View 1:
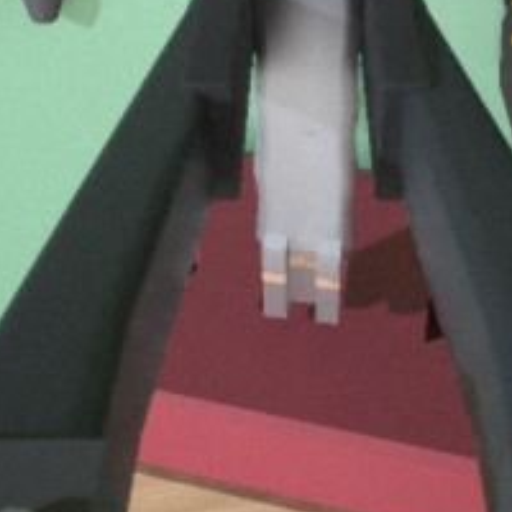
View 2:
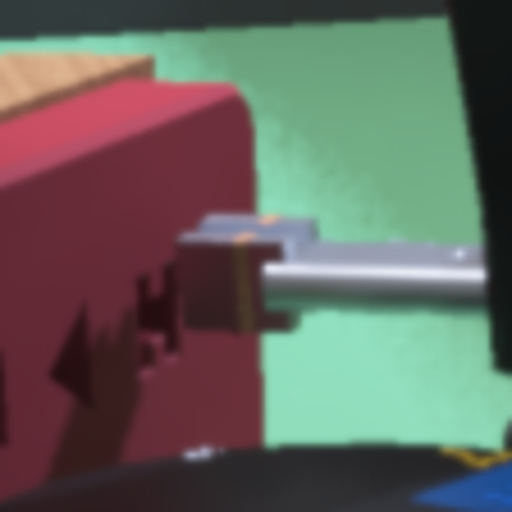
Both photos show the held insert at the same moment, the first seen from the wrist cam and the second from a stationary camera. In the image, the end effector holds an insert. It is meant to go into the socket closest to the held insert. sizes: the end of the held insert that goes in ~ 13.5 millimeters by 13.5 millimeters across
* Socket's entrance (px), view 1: (304, 284)
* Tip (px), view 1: (305, 290)
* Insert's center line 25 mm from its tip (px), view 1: (306, 191)
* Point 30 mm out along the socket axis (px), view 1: (304, 168)
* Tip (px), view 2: (195, 271)
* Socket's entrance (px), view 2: (158, 318)
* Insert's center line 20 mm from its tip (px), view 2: (319, 275)
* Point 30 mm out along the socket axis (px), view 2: (343, 328)
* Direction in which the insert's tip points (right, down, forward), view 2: [-0.92, -0.11, 0.36]
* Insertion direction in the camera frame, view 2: [-0.93, -0.13, 0.35]
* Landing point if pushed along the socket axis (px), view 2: (150, 269)
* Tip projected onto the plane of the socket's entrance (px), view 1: (305, 317)
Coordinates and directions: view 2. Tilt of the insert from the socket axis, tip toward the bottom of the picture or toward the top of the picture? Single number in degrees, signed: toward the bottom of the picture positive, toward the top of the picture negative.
1.0
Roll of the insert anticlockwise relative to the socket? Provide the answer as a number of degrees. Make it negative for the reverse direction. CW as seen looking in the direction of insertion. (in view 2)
5.5
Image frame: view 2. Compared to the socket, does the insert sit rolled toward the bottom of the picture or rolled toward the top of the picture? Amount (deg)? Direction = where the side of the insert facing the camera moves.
5.5° down
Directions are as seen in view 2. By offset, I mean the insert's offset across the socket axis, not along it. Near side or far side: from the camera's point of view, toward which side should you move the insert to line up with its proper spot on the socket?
Far side
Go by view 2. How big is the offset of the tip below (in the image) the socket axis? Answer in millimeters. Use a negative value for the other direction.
-7.1
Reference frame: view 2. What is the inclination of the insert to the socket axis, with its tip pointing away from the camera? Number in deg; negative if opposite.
0.7
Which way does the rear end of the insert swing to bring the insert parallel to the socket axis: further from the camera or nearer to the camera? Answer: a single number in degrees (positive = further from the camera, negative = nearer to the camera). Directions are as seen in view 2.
0.7
